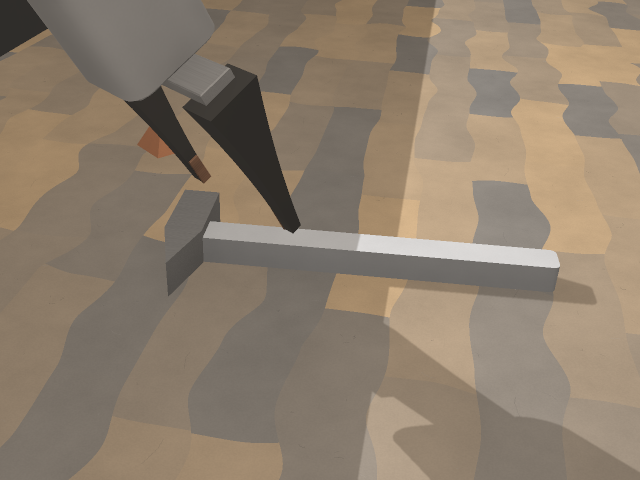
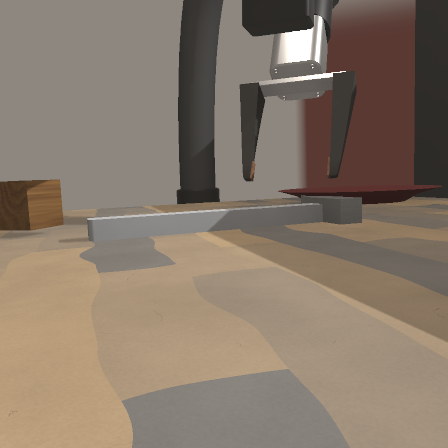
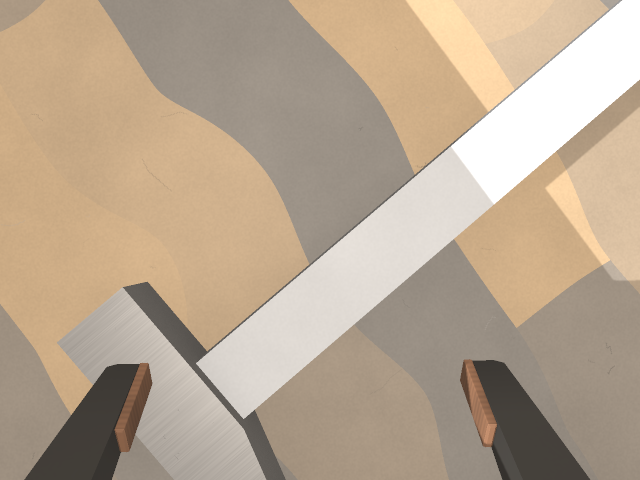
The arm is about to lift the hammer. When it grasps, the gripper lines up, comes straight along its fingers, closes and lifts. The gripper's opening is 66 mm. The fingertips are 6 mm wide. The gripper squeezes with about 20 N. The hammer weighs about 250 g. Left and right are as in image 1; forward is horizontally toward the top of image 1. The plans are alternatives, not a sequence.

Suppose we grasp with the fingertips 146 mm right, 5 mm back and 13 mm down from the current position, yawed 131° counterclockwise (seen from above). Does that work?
No.

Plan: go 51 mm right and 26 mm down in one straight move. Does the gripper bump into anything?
No

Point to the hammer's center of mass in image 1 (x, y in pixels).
[215, 236]

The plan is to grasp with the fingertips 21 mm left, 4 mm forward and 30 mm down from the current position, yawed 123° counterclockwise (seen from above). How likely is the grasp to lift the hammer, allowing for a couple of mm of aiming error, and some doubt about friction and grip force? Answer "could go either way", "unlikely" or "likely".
likely

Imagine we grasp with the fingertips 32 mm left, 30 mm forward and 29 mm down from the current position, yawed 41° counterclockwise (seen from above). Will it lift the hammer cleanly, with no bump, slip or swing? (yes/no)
yes

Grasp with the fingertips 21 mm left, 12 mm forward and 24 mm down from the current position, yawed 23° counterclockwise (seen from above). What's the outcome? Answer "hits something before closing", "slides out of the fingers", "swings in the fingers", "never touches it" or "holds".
hits something before closing

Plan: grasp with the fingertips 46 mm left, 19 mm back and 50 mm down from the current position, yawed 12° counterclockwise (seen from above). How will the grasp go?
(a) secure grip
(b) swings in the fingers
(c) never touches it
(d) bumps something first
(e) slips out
d

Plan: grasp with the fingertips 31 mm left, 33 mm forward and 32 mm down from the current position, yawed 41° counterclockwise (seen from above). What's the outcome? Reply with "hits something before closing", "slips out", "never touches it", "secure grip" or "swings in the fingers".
secure grip

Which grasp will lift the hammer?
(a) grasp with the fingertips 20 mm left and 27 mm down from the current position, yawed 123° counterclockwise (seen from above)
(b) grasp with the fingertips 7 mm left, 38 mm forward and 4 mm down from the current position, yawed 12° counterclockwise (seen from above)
(a)

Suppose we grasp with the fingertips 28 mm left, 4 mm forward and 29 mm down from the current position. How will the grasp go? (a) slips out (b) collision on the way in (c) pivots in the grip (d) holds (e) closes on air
d

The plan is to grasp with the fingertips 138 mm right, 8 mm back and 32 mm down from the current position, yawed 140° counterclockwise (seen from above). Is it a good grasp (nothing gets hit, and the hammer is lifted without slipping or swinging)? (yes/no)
no
